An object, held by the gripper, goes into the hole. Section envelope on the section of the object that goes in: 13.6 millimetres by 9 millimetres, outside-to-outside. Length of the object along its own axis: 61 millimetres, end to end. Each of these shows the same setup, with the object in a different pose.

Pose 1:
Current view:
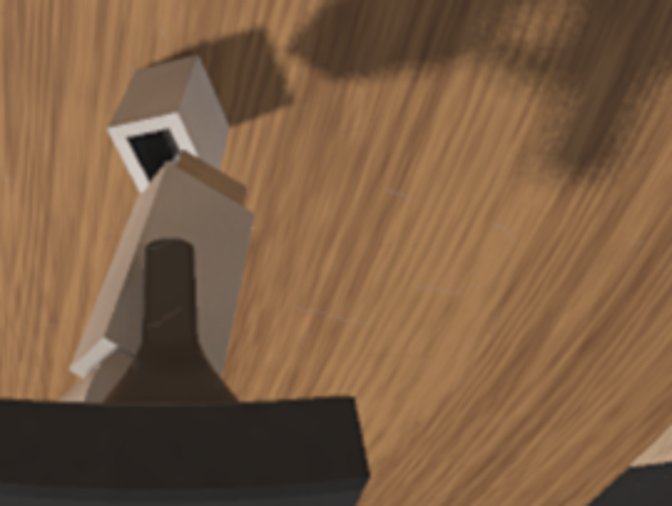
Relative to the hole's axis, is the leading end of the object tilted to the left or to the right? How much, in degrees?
0°
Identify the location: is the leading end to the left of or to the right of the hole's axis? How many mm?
8.3 mm right
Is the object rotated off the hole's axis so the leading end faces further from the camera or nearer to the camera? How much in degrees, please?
0°

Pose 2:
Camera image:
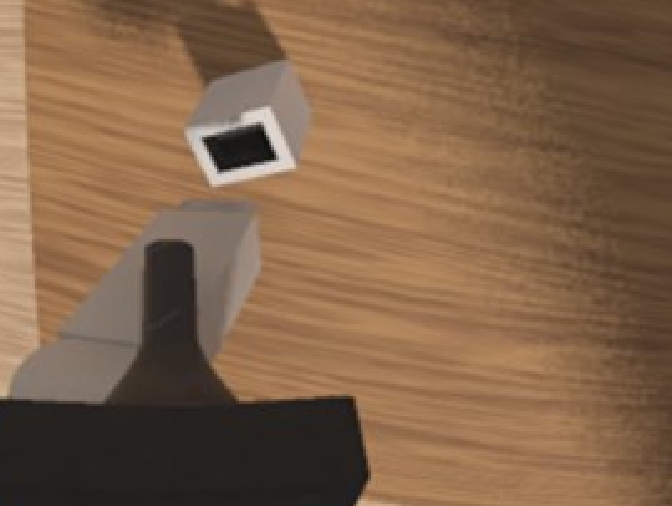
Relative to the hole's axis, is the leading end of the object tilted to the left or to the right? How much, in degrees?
6° right
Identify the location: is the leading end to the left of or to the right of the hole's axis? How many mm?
2.5 mm right
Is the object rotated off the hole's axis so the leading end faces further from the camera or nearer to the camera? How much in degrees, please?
7° further

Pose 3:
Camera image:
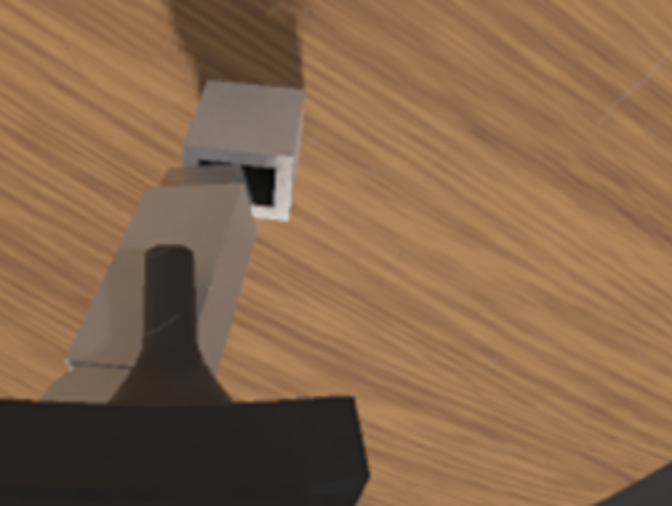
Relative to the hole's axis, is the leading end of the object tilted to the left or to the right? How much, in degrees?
1° right
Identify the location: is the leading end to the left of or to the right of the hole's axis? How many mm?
4.3 mm left
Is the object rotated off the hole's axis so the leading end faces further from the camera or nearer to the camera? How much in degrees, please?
2° nearer

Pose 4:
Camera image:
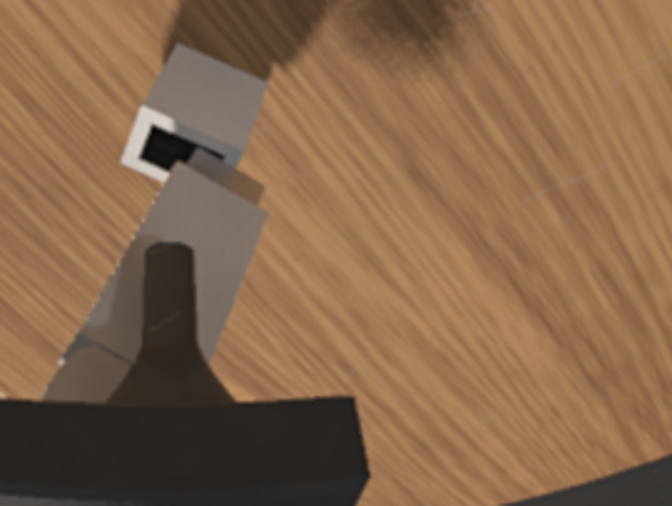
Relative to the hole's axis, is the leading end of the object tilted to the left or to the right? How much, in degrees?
3° right
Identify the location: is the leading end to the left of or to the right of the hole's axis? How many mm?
8.3 mm right
